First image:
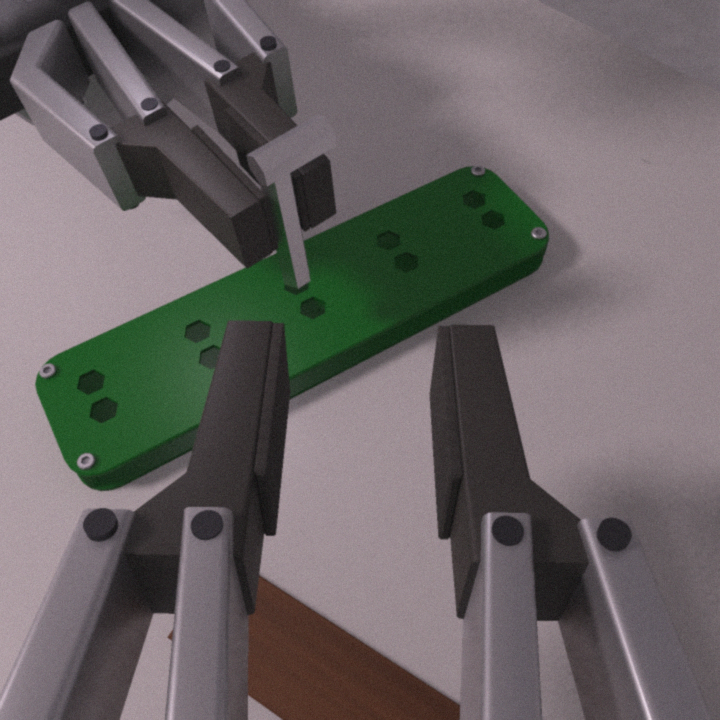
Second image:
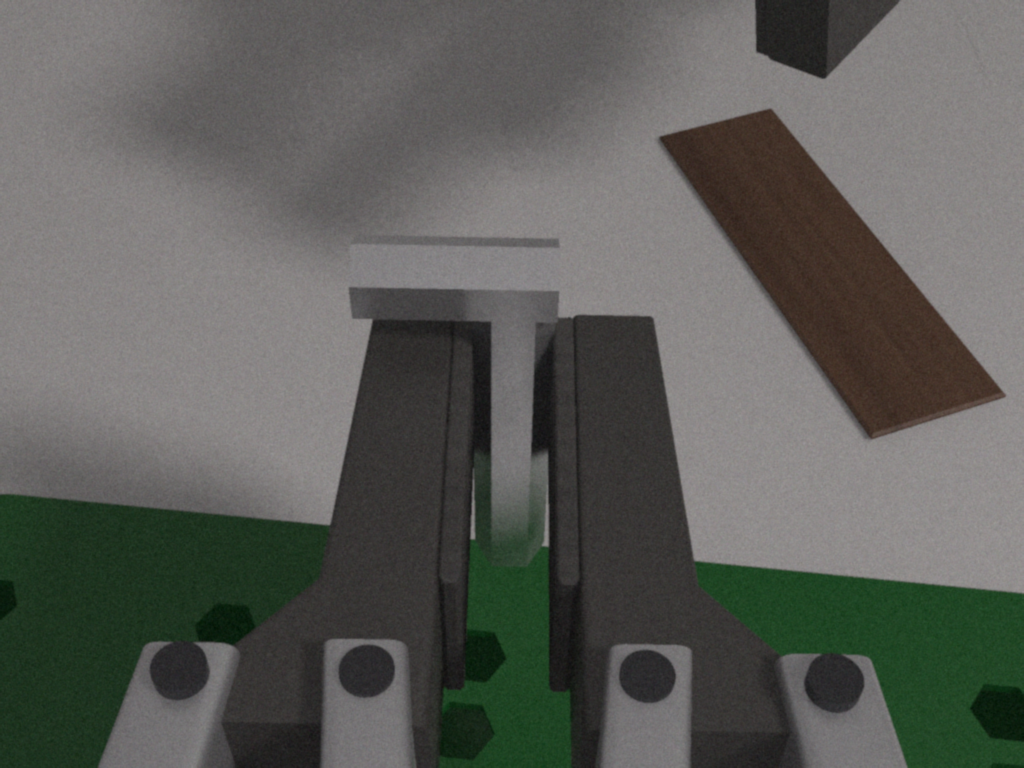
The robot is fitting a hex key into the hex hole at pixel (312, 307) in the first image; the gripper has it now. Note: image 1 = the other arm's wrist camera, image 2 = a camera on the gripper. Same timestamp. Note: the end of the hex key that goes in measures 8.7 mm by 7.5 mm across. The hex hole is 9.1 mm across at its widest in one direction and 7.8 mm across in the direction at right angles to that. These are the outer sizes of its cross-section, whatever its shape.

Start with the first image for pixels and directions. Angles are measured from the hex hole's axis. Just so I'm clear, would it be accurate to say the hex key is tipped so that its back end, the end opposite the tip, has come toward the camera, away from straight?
Yes
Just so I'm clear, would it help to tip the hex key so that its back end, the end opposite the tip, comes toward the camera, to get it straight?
No
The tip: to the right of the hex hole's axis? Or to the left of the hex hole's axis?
left
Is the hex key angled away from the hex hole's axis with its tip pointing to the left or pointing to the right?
right
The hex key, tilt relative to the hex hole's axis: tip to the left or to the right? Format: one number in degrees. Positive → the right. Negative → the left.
1.7
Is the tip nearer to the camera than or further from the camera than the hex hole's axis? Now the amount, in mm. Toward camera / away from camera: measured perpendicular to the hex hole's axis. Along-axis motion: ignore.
nearer, 5.2 mm
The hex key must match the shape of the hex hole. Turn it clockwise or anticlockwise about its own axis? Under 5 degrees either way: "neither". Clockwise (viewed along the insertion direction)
clockwise
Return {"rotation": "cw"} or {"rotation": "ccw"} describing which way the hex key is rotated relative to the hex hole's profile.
{"rotation": "ccw"}
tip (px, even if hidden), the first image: (296, 277)
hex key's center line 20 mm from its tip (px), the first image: (287, 232)
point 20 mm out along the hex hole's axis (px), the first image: (307, 267)
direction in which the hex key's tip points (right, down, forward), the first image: [0.06, 0.50, 0.86]
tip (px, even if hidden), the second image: (509, 543)
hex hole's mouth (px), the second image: (474, 655)
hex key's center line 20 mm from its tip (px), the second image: (511, 442)
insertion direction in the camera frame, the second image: [0.03, 0.66, 0.75]
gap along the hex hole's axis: 22.5 mm
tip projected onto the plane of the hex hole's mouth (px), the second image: (514, 636)
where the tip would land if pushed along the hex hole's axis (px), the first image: (304, 322)
